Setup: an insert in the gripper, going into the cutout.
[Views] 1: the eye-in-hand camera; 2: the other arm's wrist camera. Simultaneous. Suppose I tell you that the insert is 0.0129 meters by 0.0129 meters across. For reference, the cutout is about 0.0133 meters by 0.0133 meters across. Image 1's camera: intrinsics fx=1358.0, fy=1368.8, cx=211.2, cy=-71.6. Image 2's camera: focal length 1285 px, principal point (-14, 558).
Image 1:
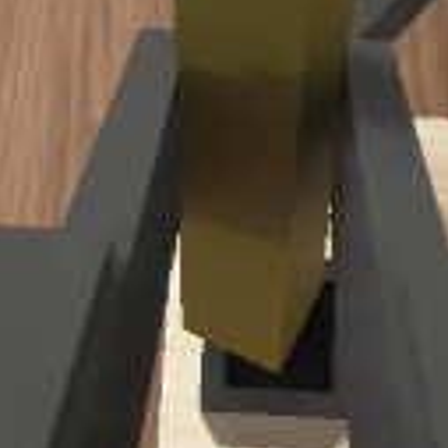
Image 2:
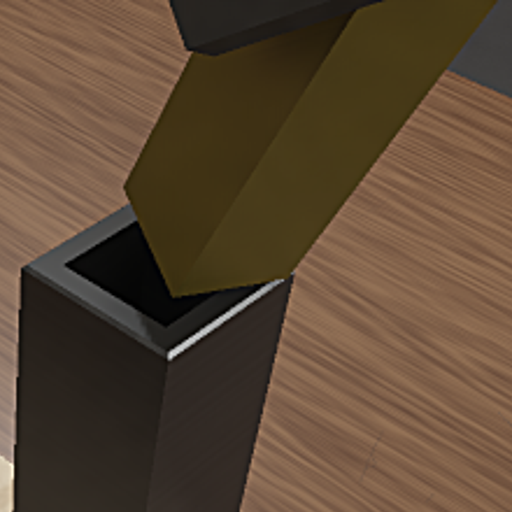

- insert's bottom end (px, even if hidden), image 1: (252, 309)
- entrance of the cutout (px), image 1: (280, 333)
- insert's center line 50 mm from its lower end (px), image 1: (265, 43)
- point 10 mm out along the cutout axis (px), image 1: (281, 321)
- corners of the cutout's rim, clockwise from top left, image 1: (229, 275), (335, 280), (333, 393), (223, 386)
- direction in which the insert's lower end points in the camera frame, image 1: [0.00, 0.71, 0.71]
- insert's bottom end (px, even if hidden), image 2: (202, 237)
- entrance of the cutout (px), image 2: (158, 266)
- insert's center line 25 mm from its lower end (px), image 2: (325, 42)
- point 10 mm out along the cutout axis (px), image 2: (170, 177)
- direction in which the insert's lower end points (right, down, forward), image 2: [-0.24, 0.40, 0.88]
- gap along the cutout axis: 2.8 mm
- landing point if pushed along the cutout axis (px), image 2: (198, 261)
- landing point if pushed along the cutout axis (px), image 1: (252, 313)
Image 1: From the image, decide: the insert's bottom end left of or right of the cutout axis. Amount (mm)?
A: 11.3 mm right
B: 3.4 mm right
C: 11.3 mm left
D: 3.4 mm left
D
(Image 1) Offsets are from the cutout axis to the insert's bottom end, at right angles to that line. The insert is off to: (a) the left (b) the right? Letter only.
a
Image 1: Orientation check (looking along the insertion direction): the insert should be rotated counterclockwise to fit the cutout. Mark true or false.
True
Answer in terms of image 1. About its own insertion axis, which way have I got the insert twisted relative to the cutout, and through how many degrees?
Clockwise, through 22.4 degrees.
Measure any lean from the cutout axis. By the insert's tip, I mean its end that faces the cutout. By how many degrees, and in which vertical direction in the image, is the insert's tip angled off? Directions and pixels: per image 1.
20.9° down
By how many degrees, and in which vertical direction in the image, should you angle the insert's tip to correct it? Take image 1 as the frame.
20.9° up
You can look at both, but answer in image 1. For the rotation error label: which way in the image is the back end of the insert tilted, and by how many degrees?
Right, 2.2°
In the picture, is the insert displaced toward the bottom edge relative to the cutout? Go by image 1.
No
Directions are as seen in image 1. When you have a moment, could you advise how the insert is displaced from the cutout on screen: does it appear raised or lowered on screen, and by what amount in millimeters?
Raised, 2.4 mm
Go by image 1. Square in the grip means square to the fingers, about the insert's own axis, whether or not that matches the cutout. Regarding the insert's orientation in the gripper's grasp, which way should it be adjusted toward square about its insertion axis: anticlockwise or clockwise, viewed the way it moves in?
Anticlockwise
